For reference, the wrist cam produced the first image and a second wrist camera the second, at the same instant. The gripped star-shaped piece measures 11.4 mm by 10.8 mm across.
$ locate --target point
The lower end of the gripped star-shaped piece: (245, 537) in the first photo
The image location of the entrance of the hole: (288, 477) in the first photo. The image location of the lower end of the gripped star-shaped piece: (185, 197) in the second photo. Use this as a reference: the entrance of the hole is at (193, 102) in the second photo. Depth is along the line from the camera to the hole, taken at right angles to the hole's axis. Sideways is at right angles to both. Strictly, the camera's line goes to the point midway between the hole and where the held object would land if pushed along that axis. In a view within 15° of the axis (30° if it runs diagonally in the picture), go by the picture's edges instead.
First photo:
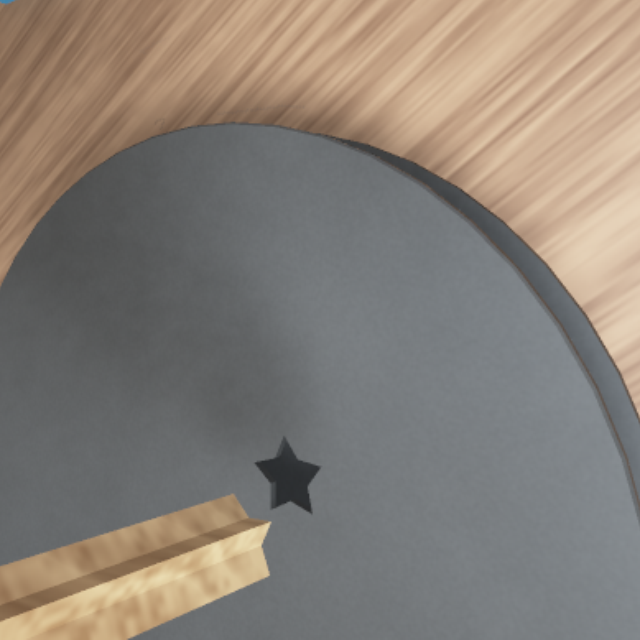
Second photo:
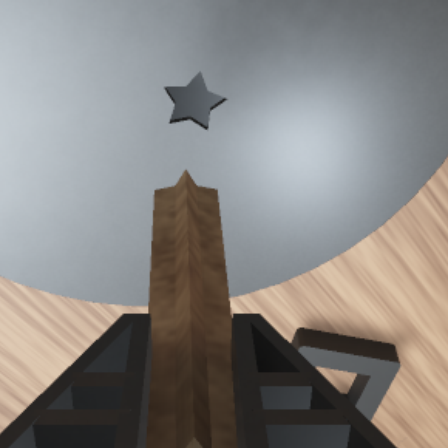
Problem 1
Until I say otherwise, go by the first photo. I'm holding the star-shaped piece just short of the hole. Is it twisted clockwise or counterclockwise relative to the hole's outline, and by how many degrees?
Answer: Counterclockwise, 11.1 degrees.
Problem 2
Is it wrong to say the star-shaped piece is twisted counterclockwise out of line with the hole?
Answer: No
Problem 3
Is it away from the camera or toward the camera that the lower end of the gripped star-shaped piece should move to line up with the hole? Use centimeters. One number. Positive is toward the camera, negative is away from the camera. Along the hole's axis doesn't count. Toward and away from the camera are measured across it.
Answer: -0.61
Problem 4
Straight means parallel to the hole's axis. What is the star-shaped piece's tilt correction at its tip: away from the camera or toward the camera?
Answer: The tip needs 3.6° away from the camera.
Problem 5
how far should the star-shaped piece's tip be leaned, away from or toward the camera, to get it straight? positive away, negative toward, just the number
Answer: +3.6°
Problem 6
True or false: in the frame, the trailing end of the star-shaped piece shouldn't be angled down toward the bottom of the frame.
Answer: False
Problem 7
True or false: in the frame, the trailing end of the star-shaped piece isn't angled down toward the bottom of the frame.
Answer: True
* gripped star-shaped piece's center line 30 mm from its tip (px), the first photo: (64, 606)
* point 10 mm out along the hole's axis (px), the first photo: (253, 493)
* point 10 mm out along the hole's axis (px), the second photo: (193, 125)
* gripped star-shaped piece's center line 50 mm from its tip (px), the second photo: (191, 378)
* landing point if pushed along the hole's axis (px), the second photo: (188, 137)
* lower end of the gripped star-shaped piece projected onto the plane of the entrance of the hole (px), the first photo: (329, 494)
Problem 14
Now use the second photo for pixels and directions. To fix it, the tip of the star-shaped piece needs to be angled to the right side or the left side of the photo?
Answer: It needs to be angled to the right side.
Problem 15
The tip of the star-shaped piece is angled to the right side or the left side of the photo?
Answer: It is angled to the left side.
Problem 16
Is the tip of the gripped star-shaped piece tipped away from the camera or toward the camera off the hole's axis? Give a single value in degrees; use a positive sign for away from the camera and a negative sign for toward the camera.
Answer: 5.4
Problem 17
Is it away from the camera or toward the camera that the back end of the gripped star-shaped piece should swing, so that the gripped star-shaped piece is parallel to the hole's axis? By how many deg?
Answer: away, 5.4 degrees
